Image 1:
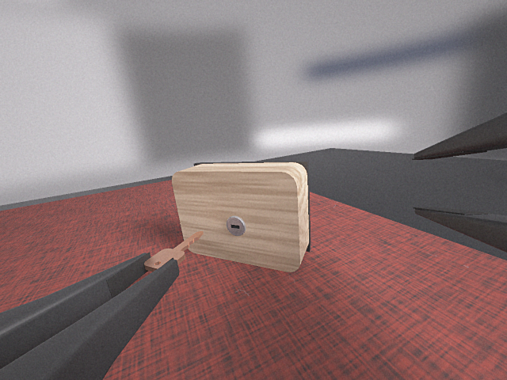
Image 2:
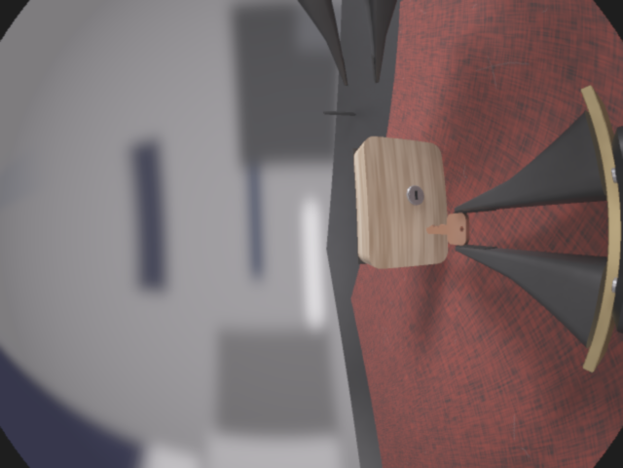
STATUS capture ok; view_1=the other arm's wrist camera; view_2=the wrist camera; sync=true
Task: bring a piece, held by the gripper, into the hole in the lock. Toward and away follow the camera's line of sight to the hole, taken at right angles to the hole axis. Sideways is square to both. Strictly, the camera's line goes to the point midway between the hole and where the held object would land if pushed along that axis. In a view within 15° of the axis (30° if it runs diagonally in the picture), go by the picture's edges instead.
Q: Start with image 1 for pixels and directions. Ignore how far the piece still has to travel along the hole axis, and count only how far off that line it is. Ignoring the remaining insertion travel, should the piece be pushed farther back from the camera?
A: No.
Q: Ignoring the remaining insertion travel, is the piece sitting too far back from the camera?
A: Yes.
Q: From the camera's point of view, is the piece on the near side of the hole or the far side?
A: The far side.
